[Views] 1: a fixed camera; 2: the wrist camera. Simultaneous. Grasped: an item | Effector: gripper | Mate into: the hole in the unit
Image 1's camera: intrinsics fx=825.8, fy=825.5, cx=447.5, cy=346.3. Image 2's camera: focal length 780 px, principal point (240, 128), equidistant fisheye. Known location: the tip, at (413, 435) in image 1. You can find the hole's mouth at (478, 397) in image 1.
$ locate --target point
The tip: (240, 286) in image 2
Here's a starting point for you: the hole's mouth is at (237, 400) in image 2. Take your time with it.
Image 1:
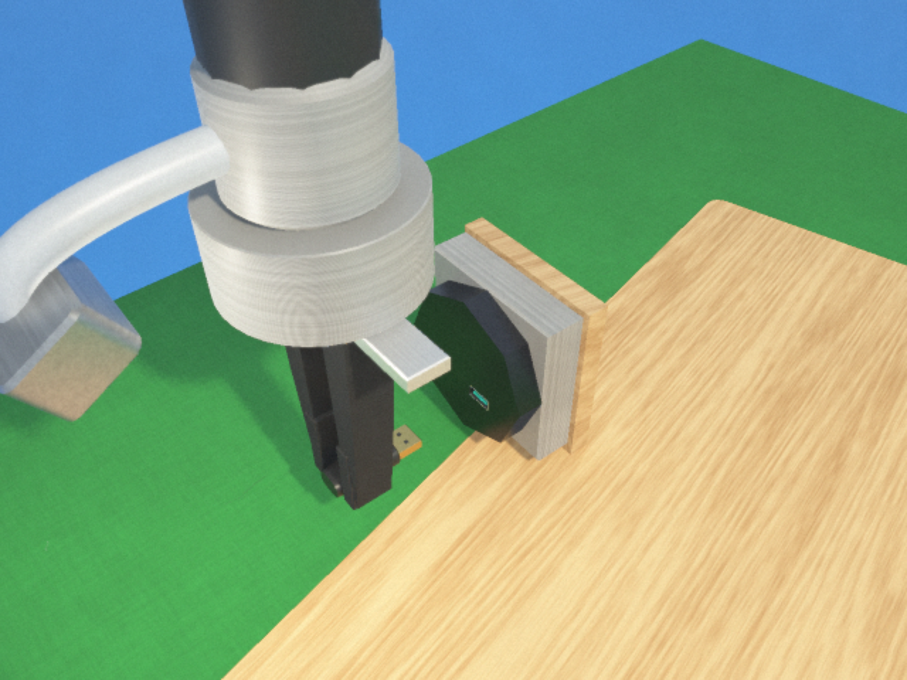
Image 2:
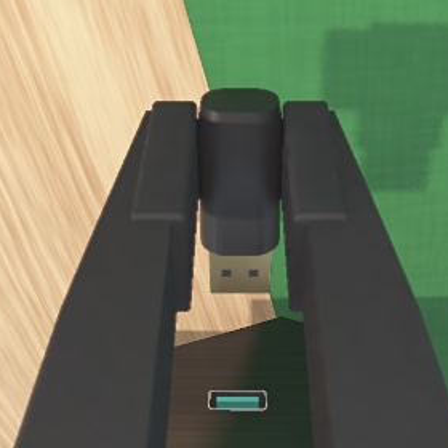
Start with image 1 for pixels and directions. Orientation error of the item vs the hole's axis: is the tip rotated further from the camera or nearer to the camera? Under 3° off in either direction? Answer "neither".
neither
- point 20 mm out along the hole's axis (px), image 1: (443, 418)
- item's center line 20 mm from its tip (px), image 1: (375, 457)
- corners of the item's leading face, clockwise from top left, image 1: (405, 423), (421, 440), (422, 447), (405, 430)
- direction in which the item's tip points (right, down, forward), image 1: [0.79, -0.42, 0.44]
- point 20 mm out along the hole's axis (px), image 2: (238, 342)
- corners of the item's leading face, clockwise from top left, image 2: (210, 279), (269, 279), (270, 294), (209, 294)
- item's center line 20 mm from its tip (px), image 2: (240, 207)
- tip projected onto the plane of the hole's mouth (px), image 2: (238, 399)
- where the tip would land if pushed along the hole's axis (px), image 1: (478, 398)
